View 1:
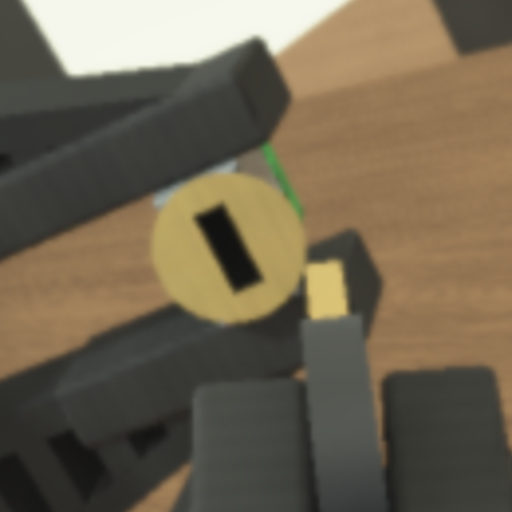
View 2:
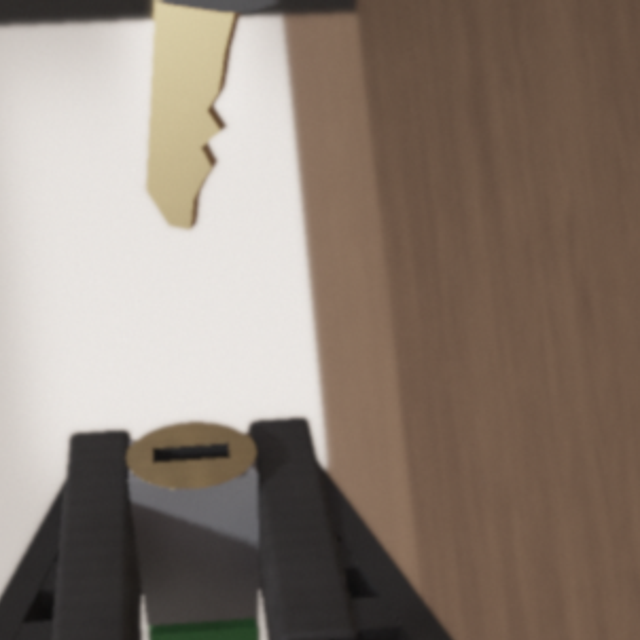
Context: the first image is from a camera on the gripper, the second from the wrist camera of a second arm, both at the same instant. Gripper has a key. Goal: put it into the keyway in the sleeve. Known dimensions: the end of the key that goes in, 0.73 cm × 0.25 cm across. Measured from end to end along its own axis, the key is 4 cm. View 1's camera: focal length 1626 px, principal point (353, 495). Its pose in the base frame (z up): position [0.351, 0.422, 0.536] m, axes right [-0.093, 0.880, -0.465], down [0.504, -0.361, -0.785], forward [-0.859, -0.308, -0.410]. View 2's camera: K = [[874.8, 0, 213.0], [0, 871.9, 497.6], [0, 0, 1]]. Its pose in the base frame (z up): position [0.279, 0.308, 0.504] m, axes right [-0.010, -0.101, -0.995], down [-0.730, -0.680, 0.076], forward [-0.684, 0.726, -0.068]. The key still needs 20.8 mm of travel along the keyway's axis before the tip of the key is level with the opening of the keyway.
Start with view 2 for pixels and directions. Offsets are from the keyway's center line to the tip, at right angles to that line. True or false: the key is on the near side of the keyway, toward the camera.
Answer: False
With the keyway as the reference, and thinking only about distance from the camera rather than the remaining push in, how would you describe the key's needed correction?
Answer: Closer to the camera
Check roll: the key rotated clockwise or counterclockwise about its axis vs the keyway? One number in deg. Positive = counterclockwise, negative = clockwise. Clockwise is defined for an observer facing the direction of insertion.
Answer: -20
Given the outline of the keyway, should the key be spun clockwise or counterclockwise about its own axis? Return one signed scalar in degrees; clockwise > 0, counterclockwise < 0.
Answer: -20
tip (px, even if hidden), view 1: (325, 290)
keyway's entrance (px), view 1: (229, 248)
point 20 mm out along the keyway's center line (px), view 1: (218, 325)
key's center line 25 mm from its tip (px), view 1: (347, 470)
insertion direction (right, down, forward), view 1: [-0.03, -0.43, 0.90]
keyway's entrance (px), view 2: (191, 453)
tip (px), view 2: (183, 225)
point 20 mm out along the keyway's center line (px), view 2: (177, 264)
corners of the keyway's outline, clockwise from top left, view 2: (152, 448), (228, 442), (230, 458), (152, 463)
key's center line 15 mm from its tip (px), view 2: (196, 55)
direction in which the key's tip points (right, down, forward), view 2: [-0.10, 0.81, 0.58]
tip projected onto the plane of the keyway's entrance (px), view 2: (195, 412)
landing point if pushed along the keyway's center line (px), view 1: (322, 214)
